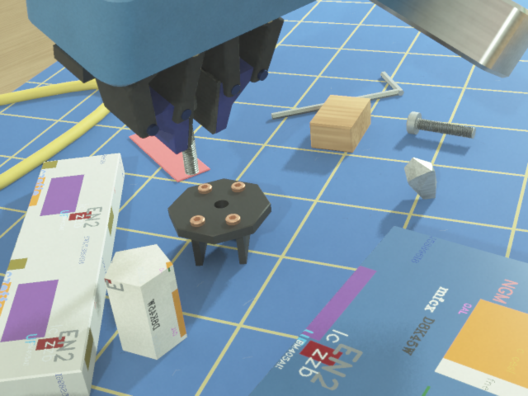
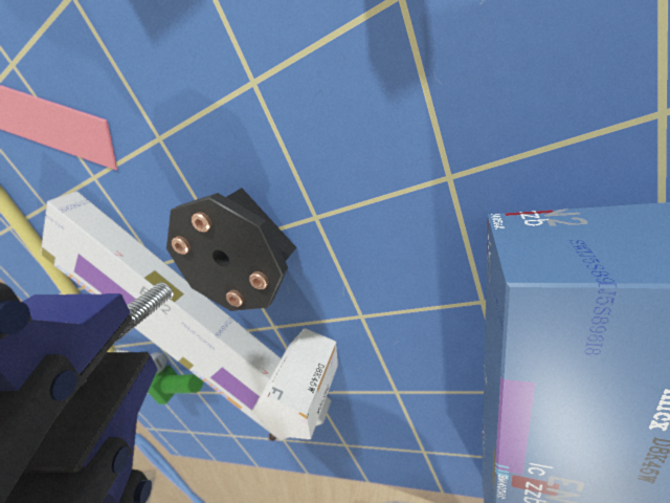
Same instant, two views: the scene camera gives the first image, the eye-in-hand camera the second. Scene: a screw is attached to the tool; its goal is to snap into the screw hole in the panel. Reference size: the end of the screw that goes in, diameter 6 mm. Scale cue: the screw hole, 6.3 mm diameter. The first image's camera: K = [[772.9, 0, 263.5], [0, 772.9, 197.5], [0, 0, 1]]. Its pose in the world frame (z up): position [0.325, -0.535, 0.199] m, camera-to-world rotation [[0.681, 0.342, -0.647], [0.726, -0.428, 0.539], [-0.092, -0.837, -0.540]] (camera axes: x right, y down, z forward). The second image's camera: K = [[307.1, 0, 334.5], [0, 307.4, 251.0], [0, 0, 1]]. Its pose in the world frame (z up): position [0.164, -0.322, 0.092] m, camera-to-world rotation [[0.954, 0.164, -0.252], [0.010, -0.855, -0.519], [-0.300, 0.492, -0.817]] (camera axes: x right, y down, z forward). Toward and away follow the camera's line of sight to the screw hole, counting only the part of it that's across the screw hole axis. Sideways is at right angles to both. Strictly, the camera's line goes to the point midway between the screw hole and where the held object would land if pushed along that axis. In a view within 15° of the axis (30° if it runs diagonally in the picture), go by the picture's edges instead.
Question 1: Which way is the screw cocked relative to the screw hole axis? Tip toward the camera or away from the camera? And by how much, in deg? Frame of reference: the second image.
Away, 1°

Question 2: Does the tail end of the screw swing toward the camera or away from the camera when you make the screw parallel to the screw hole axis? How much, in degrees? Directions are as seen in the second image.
Away, 1°
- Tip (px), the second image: [165, 290]
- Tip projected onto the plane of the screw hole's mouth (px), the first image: [196, 200]
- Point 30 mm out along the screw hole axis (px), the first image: [212, 141]
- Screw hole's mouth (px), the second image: [220, 258]
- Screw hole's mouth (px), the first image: [221, 204]
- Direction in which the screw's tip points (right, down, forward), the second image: [0.30, -0.47, 0.83]
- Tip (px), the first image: [191, 172]
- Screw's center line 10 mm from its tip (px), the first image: [189, 150]
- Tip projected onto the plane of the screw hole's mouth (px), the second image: [196, 265]

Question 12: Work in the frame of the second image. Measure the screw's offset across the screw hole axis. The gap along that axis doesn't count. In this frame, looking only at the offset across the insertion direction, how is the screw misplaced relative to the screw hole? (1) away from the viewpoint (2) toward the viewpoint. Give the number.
1

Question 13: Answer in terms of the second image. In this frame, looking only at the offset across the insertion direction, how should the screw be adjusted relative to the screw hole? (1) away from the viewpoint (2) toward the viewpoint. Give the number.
2
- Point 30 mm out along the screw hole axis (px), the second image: [145, 322]
